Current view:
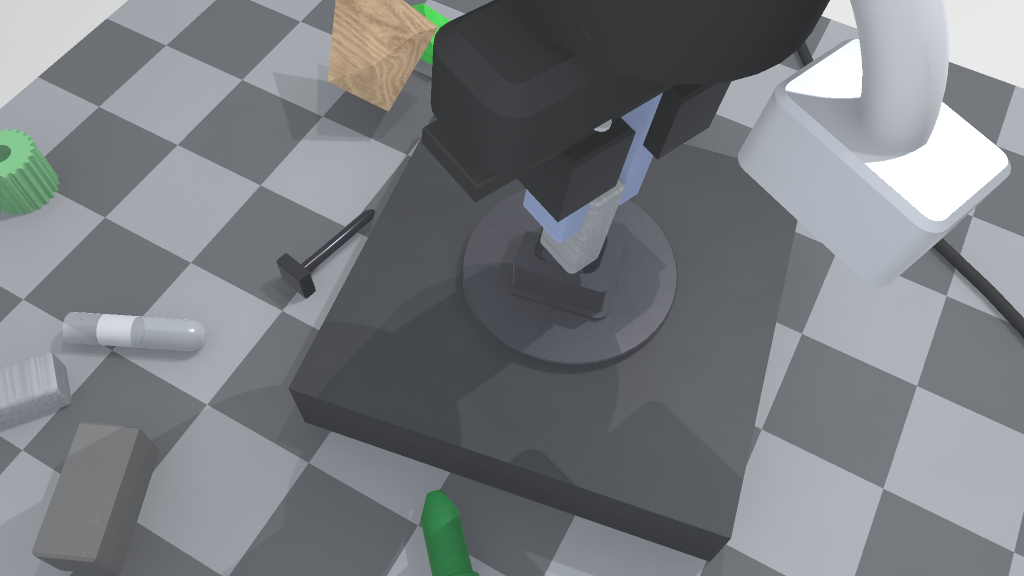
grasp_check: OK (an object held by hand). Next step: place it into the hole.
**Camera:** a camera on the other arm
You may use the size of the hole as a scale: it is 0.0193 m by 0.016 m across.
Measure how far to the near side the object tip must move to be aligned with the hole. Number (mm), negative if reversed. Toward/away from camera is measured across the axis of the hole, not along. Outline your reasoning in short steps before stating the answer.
Bottom at (569, 249), hole at (571, 245)
Gap along the axis ≈ 1.0 mm
Pushed straight in, it lands at (568, 250)
Its miss has a component of 5.9 px to the near side
Scale that way ≈ 2.62 px/mm
Offset = 5.9 / 2.62 = 2.3 mm
Answer: -2.3
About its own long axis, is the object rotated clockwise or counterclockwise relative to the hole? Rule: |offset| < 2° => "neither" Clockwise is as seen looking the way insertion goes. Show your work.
Across its bottom, its midline runs from (554, 232) to (584, 265)
Matched to the hole, that would run from (547, 241) to (590, 256)
So it's rolled about 32° clockwise
Answer: Clockwise
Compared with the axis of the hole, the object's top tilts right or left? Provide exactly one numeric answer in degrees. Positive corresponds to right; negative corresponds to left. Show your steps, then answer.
Bottom at (569, 249)
10 mm back along its center line: (574, 231)
If it were straight, that would be at (571, 230)
The difference has a component of 3.2 px right
At about 3.3 px/mm, that's 3.2 / 3.3 = 1.0 mm
Its top leans asin(1.0 / 10) = 6° that way, so its bottom points left
Answer: 6
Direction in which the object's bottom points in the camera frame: [-0.11, 0.49, 0.87]
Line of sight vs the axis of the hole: 35°
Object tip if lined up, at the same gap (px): (571, 243)
